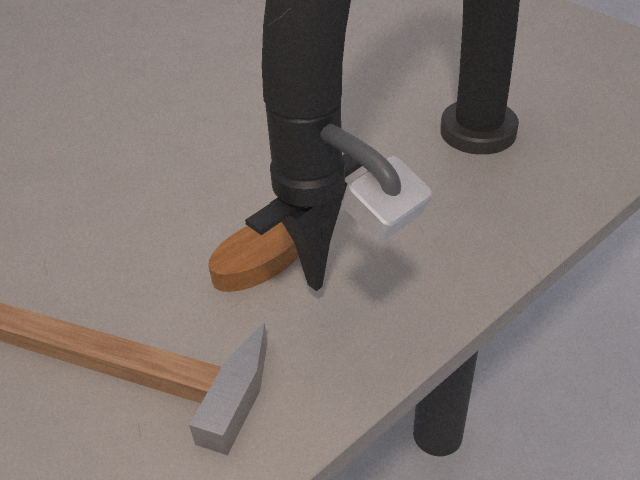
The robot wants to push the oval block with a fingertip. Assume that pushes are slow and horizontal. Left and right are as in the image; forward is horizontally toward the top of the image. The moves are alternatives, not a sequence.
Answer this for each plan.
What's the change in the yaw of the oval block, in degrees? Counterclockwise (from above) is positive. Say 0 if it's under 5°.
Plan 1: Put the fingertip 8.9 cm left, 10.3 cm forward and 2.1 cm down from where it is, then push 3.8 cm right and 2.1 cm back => -23
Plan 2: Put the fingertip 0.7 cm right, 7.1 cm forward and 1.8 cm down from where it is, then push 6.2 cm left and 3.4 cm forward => 44
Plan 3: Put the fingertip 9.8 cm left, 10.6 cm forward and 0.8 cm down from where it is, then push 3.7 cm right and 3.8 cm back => 0
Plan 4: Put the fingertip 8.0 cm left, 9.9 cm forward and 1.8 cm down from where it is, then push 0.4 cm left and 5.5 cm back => 31
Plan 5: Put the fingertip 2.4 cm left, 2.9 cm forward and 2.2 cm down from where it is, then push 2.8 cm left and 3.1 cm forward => 0
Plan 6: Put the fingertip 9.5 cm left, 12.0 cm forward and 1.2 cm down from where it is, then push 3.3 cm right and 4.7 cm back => 0
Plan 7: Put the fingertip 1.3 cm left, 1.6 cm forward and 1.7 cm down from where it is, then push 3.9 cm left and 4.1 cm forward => 0
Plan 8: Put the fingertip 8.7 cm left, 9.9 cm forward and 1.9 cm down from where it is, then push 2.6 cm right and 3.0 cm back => 0
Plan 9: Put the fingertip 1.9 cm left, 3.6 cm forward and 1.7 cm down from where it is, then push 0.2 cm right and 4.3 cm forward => 14
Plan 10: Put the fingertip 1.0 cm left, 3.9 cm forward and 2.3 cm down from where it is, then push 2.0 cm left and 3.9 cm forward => 24
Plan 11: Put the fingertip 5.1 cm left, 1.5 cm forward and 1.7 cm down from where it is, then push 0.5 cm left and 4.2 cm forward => 0
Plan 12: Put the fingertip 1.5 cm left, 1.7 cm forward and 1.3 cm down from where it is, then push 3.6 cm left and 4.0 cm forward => 0
